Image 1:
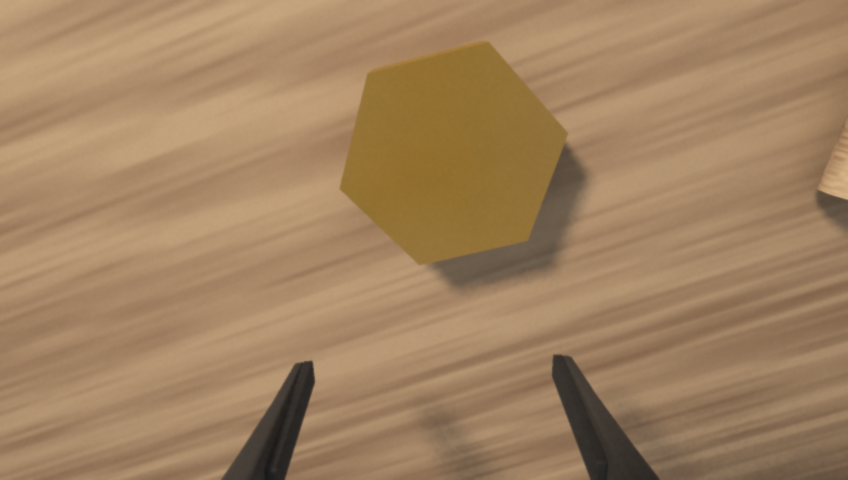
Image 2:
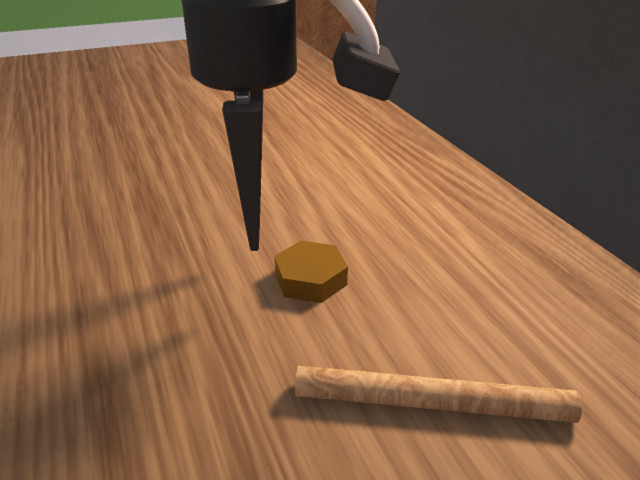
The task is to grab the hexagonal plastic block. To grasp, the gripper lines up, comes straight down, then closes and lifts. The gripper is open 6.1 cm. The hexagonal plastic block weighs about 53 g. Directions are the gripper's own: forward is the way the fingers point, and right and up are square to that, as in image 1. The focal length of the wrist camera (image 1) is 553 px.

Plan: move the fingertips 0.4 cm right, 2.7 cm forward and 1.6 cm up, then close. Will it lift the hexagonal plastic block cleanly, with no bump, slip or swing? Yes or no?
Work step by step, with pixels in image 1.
Open fingertips: [340, 269] and [549, 264]
Their height above the table: 2.6 cm
Way in: clear.
Between the pads: nothing. They close 0.6 cm short of it.
Answer: No

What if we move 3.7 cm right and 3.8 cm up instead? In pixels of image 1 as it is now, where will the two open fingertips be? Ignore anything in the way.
[457, 225] and [720, 218]
